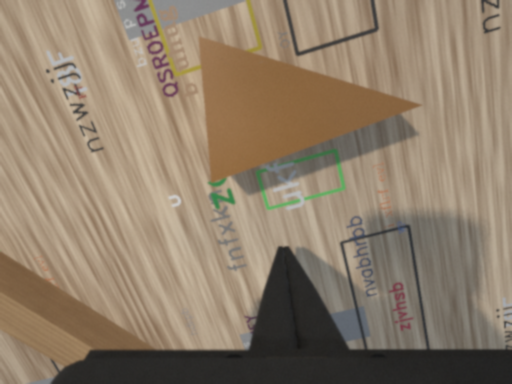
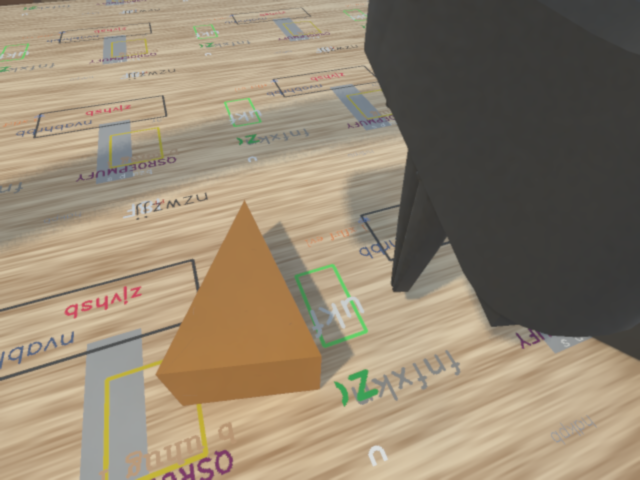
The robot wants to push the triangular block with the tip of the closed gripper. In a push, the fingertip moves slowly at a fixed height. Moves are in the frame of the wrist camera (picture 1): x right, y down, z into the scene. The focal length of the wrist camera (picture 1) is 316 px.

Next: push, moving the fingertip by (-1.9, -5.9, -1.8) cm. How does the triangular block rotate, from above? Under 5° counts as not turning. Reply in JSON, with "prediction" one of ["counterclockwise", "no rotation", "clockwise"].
{"prediction": "clockwise"}
